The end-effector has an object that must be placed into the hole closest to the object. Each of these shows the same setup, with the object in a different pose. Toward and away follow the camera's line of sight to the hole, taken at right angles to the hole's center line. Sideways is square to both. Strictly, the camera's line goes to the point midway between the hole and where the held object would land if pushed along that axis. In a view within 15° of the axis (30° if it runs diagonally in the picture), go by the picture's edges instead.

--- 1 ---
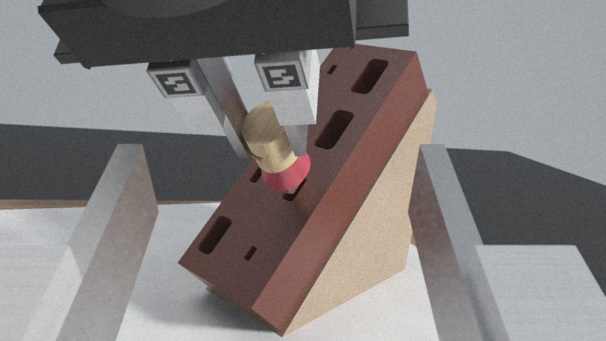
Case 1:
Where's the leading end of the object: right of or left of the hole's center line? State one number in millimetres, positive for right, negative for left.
0.2

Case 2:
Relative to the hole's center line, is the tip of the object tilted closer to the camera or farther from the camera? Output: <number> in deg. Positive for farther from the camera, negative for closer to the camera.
13

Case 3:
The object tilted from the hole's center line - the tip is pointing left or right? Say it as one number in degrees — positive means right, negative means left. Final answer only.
-6

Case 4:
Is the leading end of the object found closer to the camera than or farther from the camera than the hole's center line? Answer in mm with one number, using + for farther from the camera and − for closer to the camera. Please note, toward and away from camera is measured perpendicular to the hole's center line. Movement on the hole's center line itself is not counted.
-0.4

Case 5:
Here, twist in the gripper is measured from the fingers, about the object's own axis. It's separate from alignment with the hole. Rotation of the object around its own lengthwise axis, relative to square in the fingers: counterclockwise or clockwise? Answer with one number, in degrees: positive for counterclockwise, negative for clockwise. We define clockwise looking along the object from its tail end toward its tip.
-29

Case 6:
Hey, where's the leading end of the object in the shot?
(294, 187)

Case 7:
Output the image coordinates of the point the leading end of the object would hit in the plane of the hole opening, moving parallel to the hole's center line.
(294, 188)

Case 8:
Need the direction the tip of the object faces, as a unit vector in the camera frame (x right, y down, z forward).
[0.18, 0.49, 0.85]

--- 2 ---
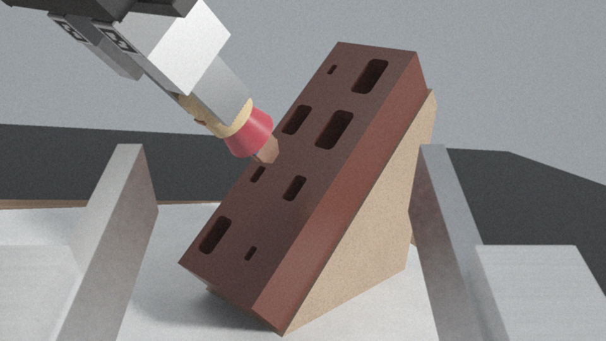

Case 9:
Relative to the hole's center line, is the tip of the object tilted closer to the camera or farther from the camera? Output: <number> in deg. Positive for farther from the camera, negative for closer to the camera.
0

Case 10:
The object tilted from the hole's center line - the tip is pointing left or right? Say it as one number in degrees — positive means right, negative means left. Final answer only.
7

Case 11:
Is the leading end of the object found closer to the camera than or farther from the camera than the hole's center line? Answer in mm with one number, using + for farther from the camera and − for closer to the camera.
6.4

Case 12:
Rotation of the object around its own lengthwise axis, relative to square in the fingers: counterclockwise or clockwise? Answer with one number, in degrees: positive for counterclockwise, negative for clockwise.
0

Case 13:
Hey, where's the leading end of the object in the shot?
(273, 157)

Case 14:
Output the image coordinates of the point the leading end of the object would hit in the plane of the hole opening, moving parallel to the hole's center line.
(290, 180)

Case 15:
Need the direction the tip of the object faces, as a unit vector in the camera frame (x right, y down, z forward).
[0.47, 0.49, 0.73]

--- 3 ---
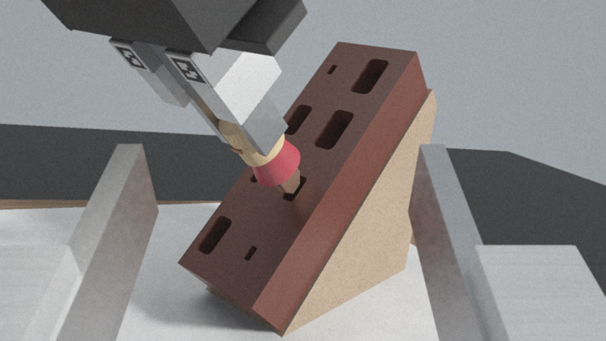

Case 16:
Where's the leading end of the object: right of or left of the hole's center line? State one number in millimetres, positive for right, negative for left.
0.0

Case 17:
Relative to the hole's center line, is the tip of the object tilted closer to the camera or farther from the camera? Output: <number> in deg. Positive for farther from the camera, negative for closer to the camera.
0

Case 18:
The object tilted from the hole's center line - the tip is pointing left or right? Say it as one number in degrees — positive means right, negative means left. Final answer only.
0

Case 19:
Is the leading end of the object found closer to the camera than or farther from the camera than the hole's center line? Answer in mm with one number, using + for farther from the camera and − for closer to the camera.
0.0

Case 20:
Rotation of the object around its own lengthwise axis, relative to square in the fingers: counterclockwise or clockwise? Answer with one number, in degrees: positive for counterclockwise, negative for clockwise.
0

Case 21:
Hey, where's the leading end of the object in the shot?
(294, 187)

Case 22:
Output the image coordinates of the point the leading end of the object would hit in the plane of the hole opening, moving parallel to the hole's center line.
(294, 188)

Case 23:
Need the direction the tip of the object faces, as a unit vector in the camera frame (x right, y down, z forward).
[0.38, 0.57, 0.73]

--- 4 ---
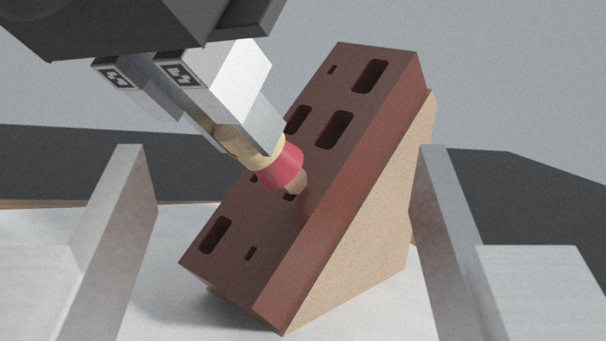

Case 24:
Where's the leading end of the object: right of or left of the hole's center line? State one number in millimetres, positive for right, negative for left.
3.1

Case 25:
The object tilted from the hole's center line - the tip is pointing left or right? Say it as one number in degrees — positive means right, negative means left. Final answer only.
5

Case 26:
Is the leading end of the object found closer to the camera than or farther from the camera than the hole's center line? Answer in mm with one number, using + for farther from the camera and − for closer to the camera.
-6.3

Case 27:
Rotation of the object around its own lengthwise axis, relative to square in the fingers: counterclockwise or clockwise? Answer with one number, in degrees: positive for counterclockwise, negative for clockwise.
-21

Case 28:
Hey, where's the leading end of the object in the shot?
(301, 188)

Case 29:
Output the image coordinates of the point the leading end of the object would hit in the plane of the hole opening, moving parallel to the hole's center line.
(303, 191)

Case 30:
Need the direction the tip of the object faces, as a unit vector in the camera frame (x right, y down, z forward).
[0.47, 0.52, 0.72]

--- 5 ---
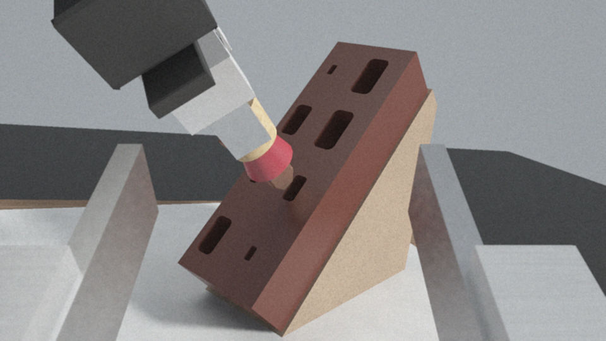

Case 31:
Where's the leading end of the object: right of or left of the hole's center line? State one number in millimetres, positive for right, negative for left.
-2.3

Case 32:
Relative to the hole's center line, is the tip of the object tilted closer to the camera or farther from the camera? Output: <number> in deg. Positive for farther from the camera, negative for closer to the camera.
0

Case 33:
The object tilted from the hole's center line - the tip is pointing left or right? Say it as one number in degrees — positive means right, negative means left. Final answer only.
0

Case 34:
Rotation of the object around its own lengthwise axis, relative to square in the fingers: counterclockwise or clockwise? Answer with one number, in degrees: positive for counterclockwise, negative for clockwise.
23

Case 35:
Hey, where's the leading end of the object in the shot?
(286, 184)

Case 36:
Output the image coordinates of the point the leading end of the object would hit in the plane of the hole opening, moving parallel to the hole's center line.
(290, 189)

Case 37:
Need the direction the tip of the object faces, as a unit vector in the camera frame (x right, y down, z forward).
[0.38, 0.57, 0.73]

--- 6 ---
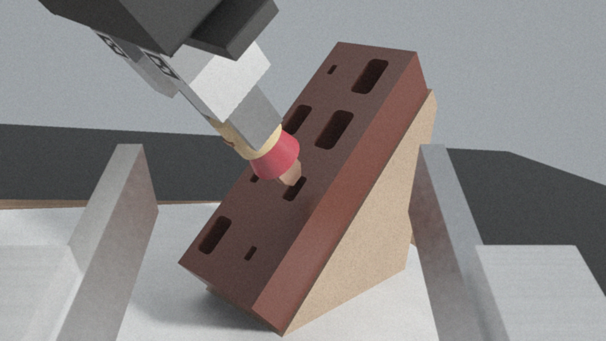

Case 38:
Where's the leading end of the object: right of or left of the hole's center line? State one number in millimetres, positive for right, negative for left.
3.3

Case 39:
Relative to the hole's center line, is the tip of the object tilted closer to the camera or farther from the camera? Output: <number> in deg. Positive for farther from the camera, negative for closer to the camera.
0

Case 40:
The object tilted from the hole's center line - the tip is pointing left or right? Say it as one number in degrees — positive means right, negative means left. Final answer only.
3

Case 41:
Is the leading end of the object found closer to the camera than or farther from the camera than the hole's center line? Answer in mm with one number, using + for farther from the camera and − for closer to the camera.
-5.9

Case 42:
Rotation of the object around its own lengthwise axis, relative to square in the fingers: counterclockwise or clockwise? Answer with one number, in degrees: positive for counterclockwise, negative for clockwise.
0

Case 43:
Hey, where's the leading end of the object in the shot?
(295, 179)

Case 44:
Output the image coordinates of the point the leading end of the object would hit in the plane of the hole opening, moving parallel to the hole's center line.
(303, 190)

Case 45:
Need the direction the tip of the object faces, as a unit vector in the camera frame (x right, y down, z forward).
[0.42, 0.53, 0.73]

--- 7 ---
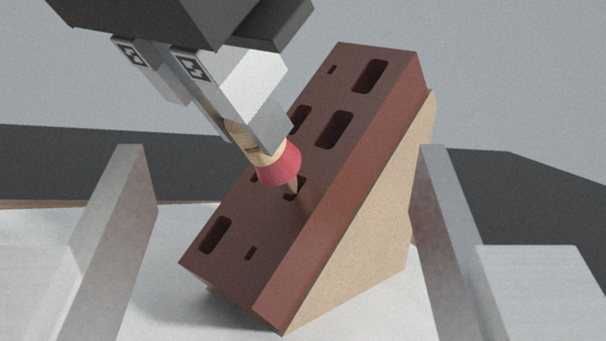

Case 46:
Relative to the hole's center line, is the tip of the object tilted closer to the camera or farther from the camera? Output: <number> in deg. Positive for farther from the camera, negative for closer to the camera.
1

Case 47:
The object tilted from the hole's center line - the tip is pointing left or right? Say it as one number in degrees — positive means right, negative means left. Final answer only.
-2

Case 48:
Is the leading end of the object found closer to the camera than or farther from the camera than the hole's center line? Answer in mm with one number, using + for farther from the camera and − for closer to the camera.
-1.8

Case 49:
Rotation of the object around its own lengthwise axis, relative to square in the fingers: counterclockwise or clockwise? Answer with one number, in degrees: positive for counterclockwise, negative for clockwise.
31

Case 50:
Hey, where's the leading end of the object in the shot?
(294, 188)

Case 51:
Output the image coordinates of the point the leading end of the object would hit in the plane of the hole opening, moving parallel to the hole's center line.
(295, 190)

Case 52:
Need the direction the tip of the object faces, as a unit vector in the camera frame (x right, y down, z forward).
[0.34, 0.57, 0.74]

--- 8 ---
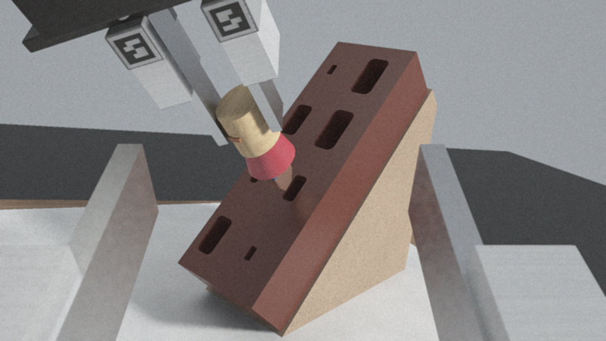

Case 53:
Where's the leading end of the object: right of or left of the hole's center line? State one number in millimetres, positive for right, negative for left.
-2.9

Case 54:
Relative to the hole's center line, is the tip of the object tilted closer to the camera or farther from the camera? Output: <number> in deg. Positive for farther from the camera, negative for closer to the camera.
-1

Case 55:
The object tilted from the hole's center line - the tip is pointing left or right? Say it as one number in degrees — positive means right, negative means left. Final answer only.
-5

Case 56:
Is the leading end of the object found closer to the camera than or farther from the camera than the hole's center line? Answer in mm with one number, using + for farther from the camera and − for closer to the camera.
-1.6

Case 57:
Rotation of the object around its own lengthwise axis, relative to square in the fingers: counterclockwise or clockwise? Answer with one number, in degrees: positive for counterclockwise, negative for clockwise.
-29

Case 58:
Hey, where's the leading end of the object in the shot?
(286, 185)

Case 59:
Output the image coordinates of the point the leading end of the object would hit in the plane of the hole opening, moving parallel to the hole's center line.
(291, 192)

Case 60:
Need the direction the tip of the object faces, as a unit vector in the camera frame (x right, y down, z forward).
[0.32, 0.62, 0.71]
